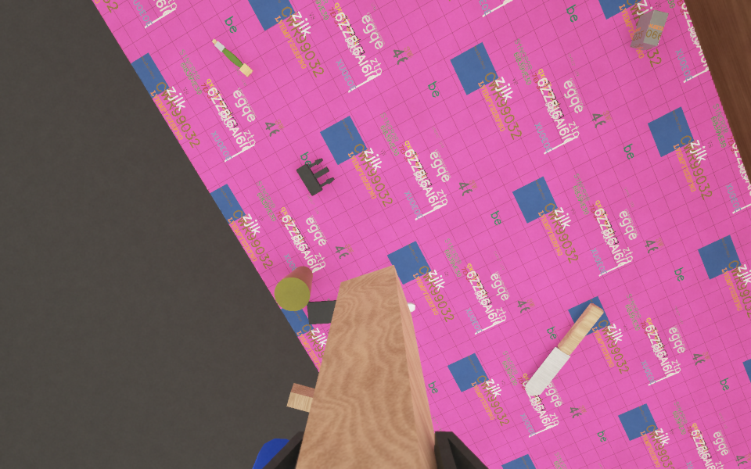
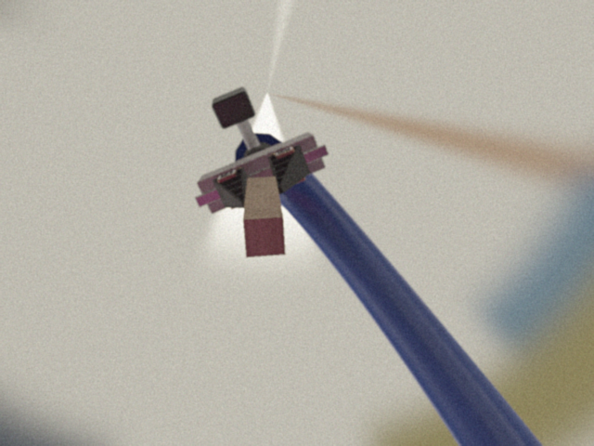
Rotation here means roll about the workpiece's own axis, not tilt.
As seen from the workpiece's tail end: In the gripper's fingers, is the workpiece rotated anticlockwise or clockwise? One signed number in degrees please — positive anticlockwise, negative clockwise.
19
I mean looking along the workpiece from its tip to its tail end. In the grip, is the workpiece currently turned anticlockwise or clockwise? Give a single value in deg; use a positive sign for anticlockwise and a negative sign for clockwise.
-19
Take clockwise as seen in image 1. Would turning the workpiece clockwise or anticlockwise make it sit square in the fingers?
clockwise
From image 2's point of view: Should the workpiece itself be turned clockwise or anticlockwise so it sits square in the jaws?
anticlockwise
